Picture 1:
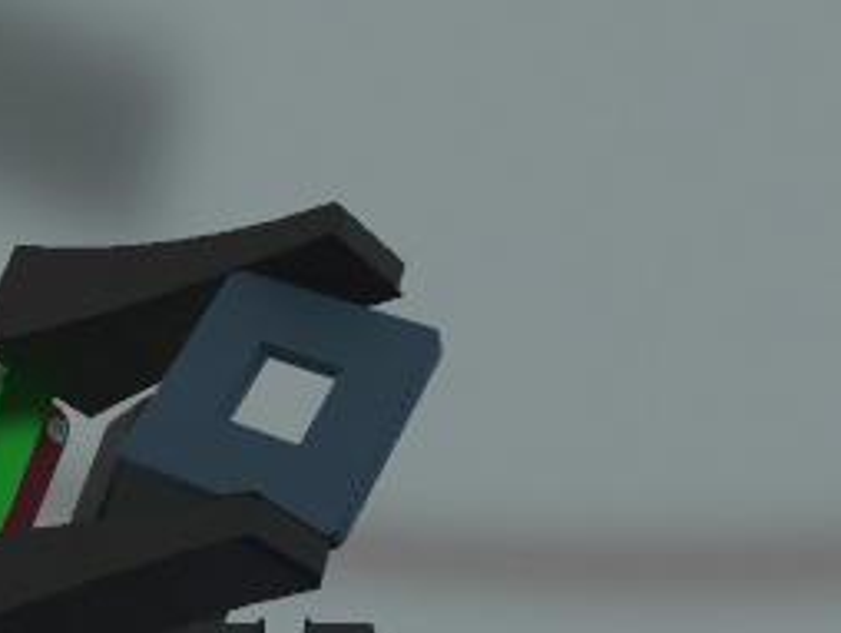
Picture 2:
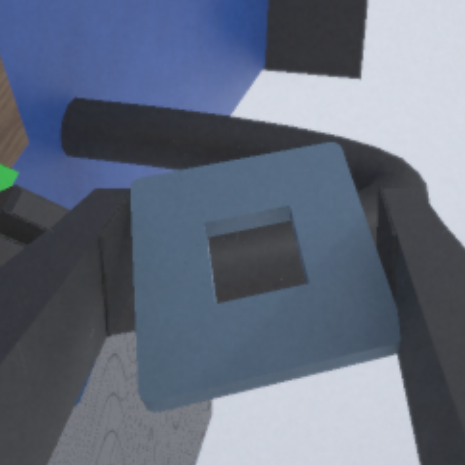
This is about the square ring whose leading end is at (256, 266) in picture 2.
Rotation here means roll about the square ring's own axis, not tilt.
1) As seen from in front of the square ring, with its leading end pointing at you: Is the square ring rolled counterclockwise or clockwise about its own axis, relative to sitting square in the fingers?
Clockwise
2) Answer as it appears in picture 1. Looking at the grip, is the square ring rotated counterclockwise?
No
